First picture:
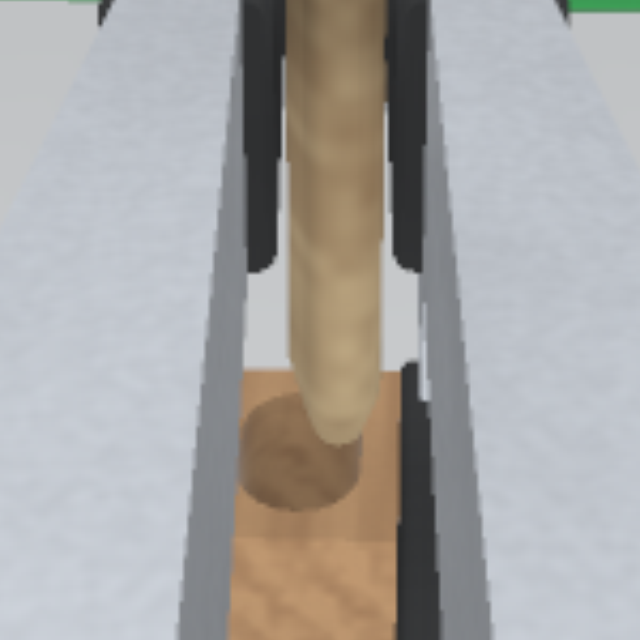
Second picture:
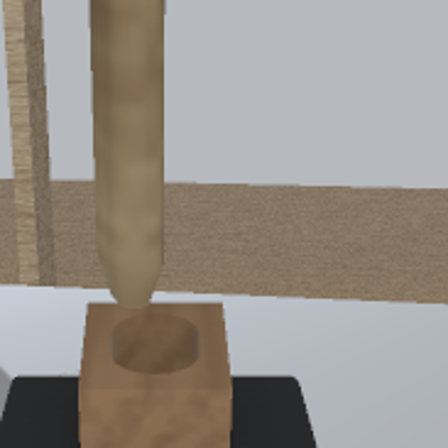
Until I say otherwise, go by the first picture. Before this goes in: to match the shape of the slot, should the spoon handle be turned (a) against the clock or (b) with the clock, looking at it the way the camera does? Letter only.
b
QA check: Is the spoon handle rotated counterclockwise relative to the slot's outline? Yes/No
Yes
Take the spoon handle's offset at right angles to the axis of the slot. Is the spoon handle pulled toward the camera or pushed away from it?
pulled
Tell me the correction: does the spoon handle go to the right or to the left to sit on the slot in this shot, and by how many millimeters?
To the left, 2 millimeters
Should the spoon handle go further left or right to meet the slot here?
left
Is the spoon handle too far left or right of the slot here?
right
